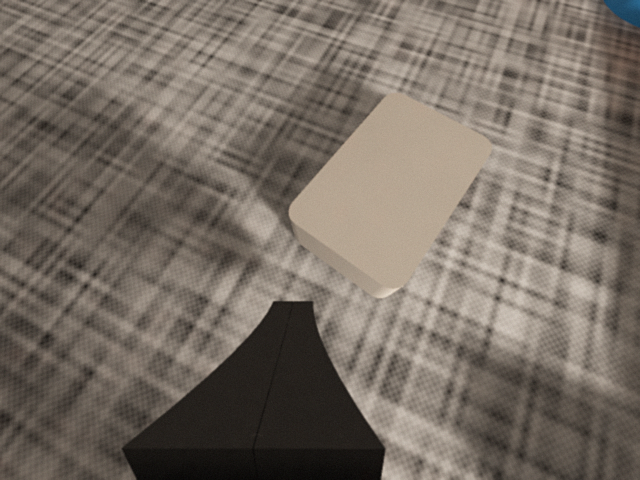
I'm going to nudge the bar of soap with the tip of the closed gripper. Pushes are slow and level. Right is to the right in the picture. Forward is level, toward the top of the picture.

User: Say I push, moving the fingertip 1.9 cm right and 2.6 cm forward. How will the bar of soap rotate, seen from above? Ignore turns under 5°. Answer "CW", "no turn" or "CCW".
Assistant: no turn

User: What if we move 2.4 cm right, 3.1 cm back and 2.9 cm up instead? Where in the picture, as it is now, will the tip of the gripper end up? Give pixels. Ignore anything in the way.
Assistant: (389, 450)

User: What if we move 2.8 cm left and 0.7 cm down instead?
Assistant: (222, 313)

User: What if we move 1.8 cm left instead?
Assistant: (242, 312)

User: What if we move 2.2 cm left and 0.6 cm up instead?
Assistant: (226, 310)

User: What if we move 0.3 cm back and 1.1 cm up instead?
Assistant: (290, 318)

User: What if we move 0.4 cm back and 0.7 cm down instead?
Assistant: (295, 324)
